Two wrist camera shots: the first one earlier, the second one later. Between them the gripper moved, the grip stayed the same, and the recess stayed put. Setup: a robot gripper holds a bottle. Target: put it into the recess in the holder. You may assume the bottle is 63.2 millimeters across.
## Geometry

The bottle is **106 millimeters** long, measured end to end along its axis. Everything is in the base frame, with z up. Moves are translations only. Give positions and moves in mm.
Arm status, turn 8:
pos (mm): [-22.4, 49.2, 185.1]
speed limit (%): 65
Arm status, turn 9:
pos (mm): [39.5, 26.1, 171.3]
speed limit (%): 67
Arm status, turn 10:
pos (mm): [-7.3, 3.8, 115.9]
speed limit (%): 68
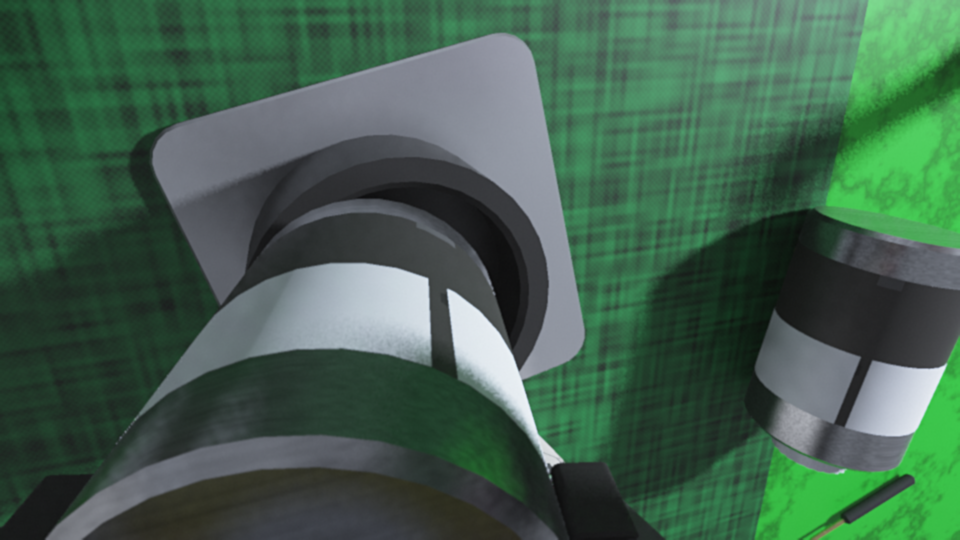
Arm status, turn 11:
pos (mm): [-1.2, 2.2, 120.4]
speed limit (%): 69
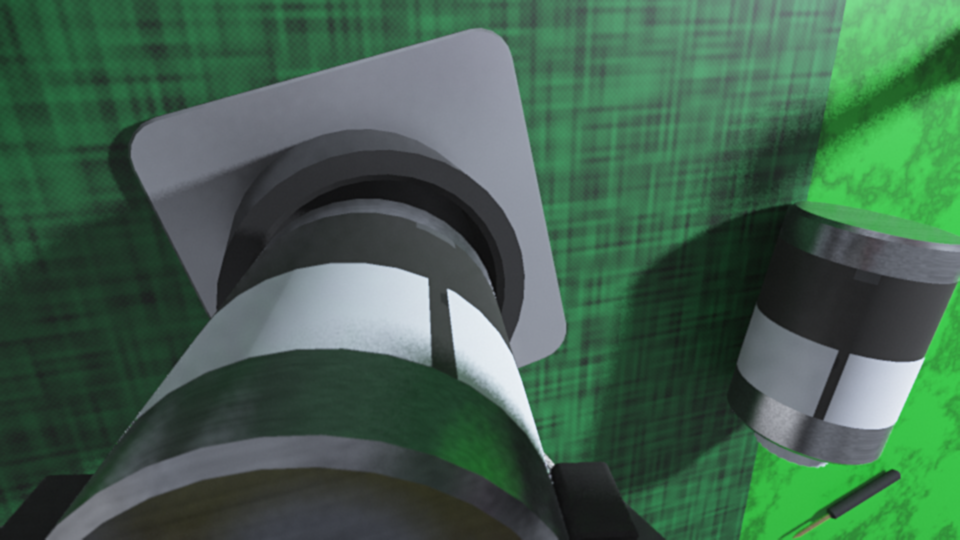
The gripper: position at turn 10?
[-7.3, 3.8, 115.9]

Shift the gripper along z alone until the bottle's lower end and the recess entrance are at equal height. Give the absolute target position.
[-1.2, 2.2, 103.1]
